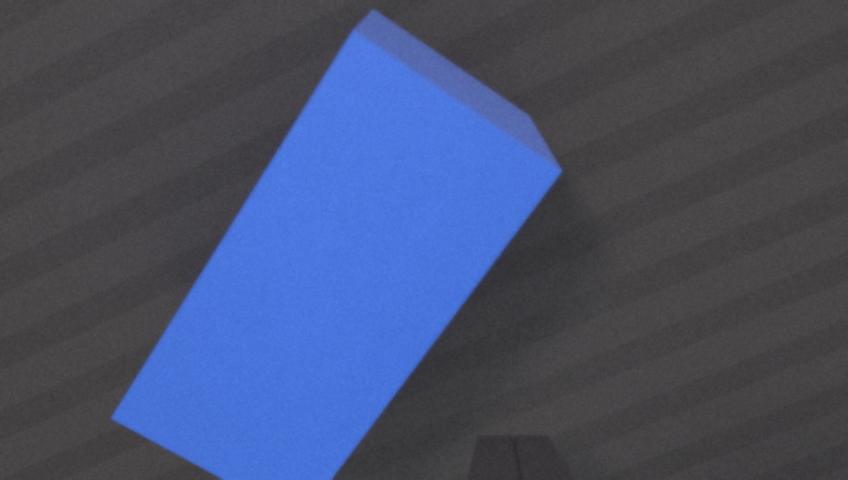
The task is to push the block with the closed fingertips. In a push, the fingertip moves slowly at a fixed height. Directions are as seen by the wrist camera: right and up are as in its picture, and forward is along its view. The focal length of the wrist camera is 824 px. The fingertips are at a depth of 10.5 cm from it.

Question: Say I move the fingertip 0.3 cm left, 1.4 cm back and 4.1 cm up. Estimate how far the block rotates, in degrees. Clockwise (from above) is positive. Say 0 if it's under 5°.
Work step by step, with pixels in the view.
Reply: The push goes from [511, 455] to [503, 118].
In the view, it goes mostly up.
The center of mass is at [338, 253]. Projected to the push's height, it's at [330, 281].
The push's line passes right of the center of mass.
Pushing up, right of the center of mass, turns it counterclockwise.
Answer: -20

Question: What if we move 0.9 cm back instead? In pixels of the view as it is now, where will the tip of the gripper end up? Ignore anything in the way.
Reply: [520, 476]

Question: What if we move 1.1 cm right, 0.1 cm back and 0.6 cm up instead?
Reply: [599, 411]

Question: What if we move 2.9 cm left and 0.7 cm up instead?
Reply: [285, 397]

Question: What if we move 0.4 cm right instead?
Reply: [539, 454]
